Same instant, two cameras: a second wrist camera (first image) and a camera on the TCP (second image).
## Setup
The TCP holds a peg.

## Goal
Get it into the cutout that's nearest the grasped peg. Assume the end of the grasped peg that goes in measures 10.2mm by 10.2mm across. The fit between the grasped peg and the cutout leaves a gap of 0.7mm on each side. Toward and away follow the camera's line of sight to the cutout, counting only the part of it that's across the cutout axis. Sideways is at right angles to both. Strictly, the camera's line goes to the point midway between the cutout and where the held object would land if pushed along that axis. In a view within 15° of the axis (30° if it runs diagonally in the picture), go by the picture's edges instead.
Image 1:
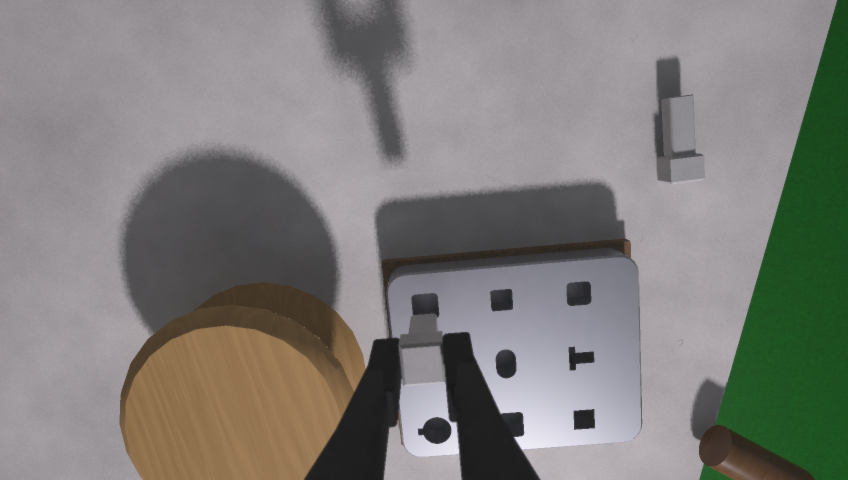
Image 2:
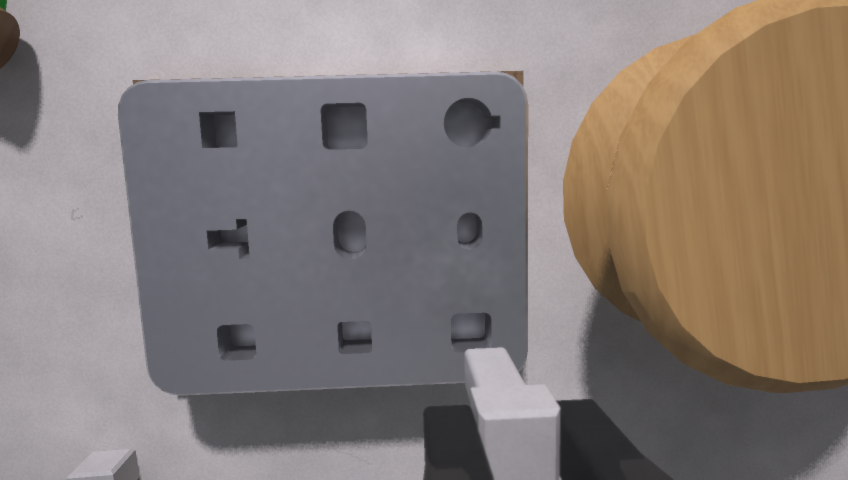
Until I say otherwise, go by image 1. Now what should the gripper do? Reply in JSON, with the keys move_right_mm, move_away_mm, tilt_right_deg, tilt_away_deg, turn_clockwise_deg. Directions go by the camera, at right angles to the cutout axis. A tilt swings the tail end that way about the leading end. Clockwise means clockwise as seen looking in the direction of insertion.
{"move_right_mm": 0.0, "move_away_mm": 0.0, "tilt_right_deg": 0, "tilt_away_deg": 0, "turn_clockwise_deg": 0}
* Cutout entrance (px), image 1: (425, 306)
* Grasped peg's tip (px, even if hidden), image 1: (424, 326)
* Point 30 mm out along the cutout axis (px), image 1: (424, 330)
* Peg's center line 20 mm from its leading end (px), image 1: (423, 345)
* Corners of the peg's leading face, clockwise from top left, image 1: (411, 316), (435, 314), (437, 336), (413, 338)
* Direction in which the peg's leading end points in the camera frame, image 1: [0.02, -0.18, 0.98]
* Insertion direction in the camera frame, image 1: [0.02, -0.18, 0.98]
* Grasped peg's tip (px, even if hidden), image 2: (485, 367)
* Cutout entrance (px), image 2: (471, 332)
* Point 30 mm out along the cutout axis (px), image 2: (488, 375)
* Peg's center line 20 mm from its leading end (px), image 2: (501, 406)
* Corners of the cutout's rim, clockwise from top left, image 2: (450, 314), (491, 312), (491, 351), (451, 352)
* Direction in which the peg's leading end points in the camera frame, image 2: [-0.05, -0.15, 0.99]
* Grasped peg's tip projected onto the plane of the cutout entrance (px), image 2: (471, 332)
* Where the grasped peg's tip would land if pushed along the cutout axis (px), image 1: (425, 306)
